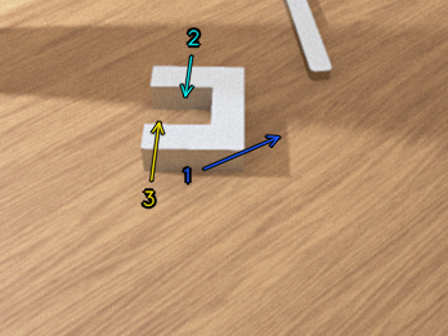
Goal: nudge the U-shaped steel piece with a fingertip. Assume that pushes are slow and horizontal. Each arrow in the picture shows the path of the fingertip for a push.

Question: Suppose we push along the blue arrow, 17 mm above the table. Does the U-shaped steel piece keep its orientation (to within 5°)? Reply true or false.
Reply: false
